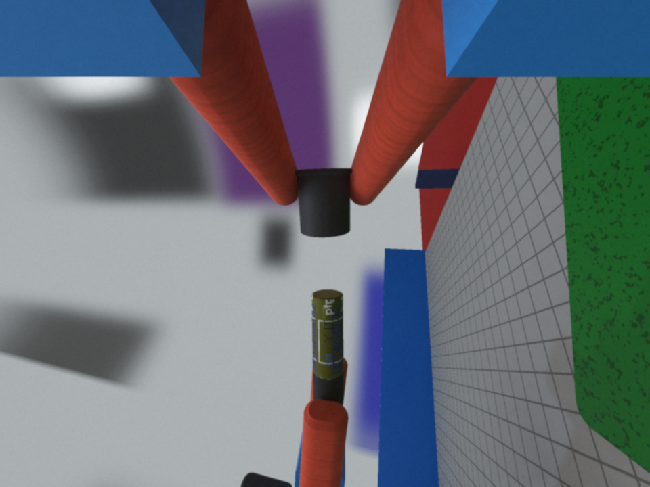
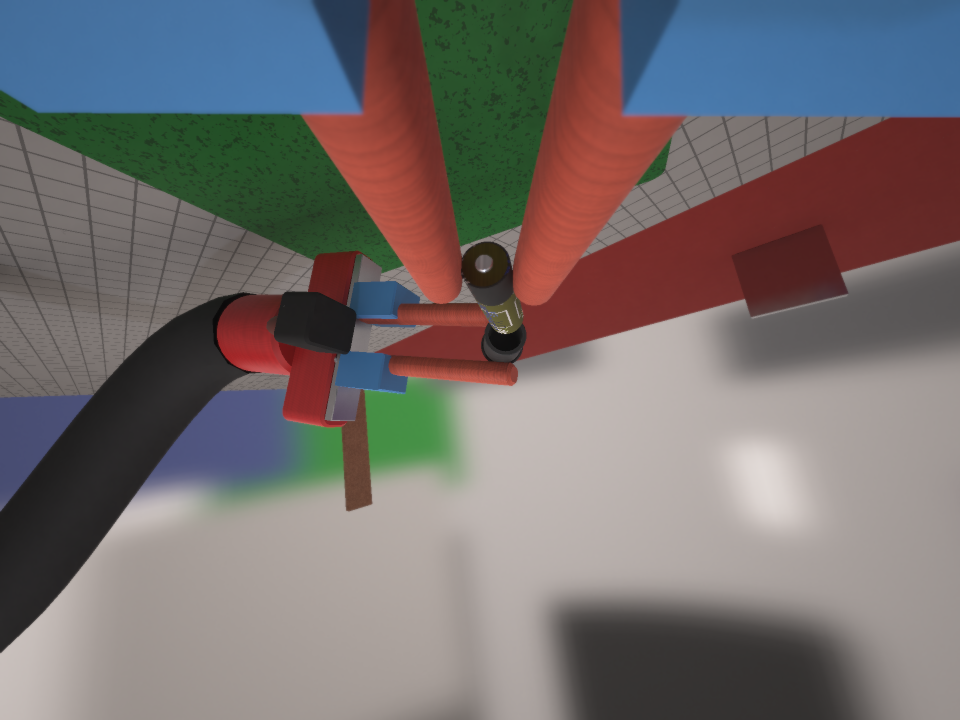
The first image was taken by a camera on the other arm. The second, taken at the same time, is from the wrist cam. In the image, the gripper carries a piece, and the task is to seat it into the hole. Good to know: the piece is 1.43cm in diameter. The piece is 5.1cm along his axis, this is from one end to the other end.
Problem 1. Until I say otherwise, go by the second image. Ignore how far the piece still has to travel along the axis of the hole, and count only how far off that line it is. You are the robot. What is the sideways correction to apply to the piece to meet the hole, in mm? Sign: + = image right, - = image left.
+2.0 mm
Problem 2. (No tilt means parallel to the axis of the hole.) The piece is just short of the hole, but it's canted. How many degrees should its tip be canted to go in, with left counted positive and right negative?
+12°
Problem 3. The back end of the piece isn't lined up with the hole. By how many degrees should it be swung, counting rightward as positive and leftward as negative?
+12°
